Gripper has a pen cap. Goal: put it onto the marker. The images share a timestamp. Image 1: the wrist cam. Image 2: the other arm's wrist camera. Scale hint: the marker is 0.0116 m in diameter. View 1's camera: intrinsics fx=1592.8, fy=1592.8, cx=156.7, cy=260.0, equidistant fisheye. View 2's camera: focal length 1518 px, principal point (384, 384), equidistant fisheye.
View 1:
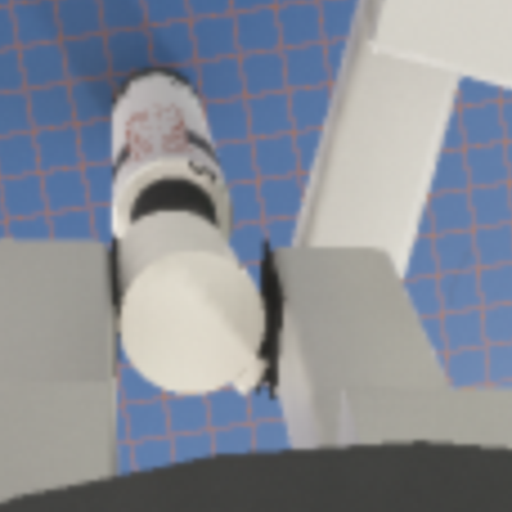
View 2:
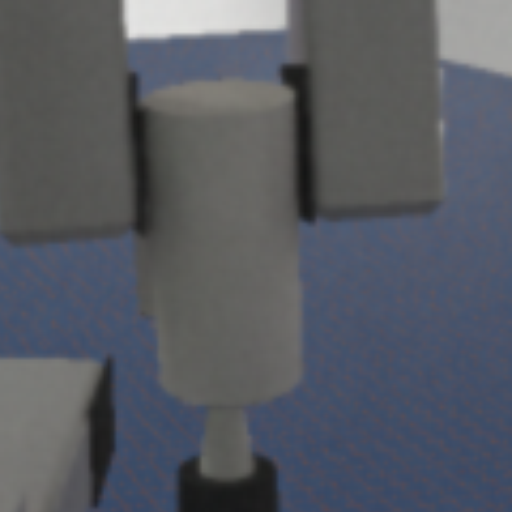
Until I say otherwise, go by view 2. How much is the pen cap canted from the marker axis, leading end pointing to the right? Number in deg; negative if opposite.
1
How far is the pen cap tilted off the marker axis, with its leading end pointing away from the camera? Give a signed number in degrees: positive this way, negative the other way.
5
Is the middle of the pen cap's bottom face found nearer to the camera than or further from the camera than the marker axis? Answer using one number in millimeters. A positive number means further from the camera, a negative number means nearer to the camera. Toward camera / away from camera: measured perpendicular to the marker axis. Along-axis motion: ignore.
1.5
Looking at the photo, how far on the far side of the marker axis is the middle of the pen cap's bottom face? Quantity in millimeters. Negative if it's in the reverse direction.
1.5
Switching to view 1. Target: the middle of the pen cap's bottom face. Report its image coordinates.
(171, 270)
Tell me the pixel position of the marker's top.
(179, 256)
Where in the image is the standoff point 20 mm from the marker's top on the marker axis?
(186, 302)
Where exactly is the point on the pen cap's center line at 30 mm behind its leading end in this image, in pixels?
(192, 322)
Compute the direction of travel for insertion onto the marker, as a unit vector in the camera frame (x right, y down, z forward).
[-0.03, -0.26, 0.97]
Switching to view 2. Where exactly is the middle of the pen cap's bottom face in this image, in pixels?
(231, 378)
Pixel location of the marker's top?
(224, 400)
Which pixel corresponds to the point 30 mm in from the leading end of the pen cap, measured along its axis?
(218, 98)
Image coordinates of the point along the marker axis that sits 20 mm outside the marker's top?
(219, 211)
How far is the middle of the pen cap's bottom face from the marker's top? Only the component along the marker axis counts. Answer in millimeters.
1.8 mm
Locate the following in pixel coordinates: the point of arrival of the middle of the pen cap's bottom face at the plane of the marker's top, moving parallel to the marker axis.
(231, 395)
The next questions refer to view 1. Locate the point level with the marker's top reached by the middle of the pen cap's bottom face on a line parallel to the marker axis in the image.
(170, 266)
